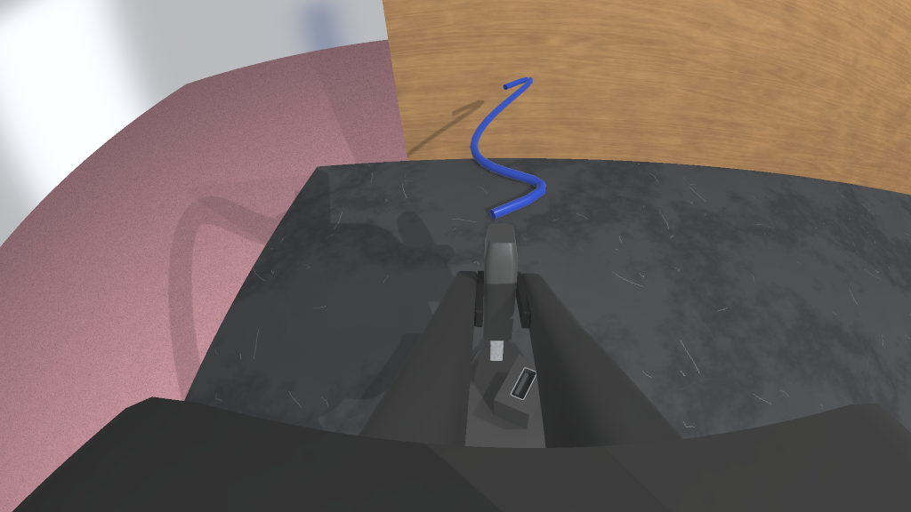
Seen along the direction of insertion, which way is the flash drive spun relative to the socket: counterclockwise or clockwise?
It's spun counterclockwise.

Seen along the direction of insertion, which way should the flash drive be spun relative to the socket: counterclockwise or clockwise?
It should be spun clockwise.

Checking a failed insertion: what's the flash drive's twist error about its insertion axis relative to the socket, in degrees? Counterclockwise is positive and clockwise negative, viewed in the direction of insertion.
26.0°

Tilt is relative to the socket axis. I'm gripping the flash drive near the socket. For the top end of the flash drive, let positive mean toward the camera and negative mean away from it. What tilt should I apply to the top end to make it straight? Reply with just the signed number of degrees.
14.4

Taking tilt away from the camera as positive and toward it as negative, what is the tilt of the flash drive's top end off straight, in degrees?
+14.4°

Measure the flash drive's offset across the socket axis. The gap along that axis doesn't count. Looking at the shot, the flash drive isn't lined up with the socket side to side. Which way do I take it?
Right

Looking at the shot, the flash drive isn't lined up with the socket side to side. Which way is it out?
Left

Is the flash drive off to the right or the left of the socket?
It's off to the left.

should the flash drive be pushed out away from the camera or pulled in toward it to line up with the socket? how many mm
pulled in toward the camera, 11.8 mm

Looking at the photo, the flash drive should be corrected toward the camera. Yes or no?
Yes

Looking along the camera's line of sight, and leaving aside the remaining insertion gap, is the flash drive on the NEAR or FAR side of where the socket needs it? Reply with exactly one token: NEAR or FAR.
FAR
